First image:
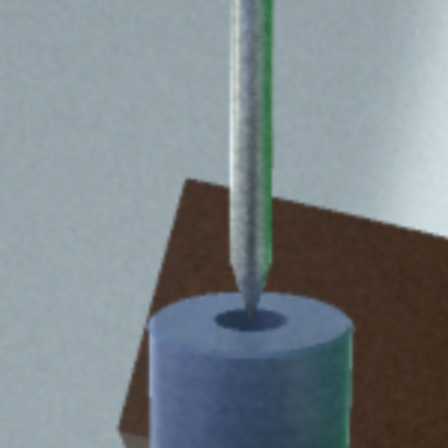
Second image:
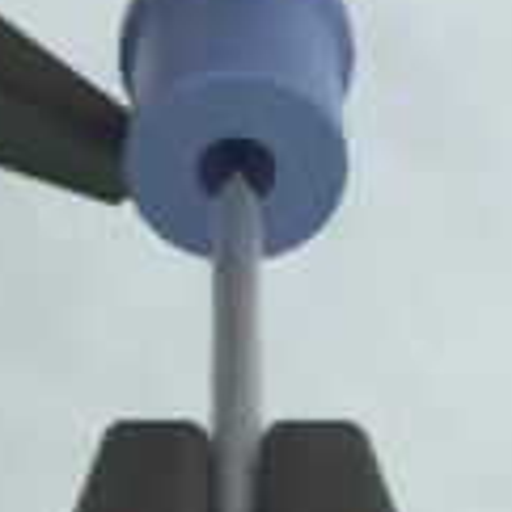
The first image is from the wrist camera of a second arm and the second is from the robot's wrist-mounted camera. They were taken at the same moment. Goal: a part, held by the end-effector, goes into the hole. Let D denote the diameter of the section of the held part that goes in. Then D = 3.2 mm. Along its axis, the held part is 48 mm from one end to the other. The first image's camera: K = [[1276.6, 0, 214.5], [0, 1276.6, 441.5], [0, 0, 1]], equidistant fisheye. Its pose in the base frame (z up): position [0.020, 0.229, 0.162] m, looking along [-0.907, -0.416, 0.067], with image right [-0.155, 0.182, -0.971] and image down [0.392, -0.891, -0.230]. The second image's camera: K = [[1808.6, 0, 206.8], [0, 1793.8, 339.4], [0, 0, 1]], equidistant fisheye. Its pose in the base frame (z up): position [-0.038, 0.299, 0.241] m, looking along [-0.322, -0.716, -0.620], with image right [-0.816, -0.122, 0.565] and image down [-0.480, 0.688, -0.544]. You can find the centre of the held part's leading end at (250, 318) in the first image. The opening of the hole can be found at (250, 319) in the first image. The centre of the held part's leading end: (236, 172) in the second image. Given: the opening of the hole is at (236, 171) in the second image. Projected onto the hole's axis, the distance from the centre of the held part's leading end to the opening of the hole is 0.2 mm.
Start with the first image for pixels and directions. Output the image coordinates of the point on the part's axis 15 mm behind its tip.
(252, 132)
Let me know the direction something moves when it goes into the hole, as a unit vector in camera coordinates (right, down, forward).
[0.00, 0.92, 0.40]
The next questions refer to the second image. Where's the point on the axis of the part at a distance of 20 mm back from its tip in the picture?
(235, 327)
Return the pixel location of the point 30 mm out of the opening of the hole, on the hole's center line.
(235, 421)
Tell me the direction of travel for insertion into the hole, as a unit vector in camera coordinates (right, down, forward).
[0.01, -0.57, 0.82]
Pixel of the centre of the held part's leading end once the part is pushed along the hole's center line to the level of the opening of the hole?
(236, 171)
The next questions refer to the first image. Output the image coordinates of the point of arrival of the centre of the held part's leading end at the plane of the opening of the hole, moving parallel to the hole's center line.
(250, 319)
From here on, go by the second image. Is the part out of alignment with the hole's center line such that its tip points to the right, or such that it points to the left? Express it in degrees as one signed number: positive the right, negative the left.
0
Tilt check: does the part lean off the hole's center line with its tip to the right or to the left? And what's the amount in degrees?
0 degrees
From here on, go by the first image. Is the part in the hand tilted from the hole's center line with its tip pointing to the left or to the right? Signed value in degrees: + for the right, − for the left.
0
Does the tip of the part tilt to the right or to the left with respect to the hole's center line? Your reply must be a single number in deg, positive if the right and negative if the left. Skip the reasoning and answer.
0
